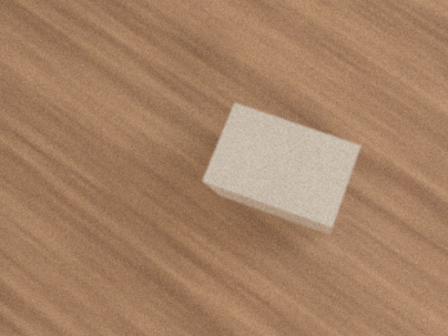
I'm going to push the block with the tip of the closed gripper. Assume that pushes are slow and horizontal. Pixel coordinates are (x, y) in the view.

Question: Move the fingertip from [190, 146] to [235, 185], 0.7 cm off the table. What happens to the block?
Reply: It slides, and turns counterclockwise by about 20° (seen from above).
